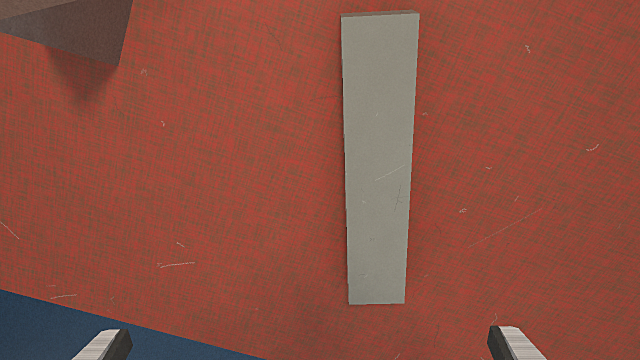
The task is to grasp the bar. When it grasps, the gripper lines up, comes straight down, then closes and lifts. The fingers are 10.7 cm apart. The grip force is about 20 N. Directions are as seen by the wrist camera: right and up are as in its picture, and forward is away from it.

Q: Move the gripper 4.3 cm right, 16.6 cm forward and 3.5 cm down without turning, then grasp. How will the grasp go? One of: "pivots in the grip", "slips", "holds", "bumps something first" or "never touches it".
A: holds

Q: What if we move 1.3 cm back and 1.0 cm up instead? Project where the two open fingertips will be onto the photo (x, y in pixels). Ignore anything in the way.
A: [108, 319] and [508, 315]

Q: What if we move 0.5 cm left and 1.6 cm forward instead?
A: [138, 319] and [454, 316]

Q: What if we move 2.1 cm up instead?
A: [131, 266] and [487, 260]

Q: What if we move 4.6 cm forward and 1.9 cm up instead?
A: [181, 247] and [442, 243]

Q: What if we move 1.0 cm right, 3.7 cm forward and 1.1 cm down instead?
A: [199, 328] and [475, 326]

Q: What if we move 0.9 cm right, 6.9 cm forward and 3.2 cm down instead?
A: [216, 348] and [446, 347]
